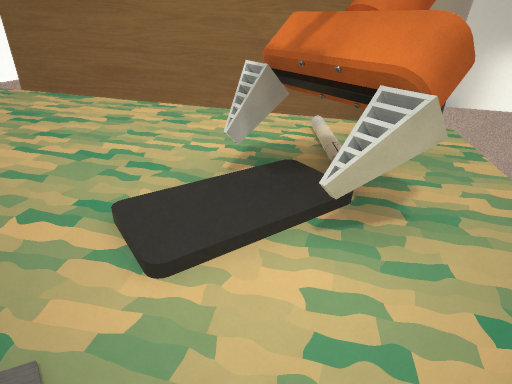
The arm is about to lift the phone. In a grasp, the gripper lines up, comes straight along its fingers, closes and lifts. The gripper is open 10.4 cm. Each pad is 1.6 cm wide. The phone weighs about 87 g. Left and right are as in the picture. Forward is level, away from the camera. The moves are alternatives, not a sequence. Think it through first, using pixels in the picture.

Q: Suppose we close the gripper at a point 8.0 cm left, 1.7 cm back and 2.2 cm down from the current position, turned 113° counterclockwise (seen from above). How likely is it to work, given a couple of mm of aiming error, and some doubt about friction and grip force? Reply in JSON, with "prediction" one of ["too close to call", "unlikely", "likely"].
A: Open fingertips: [74, 231] and [202, 171]
Their height above the table: 1.0 cm
Way in: clear.
The fingers overlap it by 0.7 cm from their tips.
They meet a corner or a slope.
That's too steep for friction to hold.
Answer: {"prediction": "unlikely"}

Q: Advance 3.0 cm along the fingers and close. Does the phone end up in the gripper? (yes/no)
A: Open fingertips: [209, 168] and [292, 231]
Their height above the table: 1.1 cm
Way in: clear.
The fingers overlap it by 0.6 cm from their tips.
Width at the pads: 7.4 cm
Once gripped, the pads press on it head-on.
Weight: about 87 g
Center of mass: [241, 202]
The pads can hold that.
Answer: yes
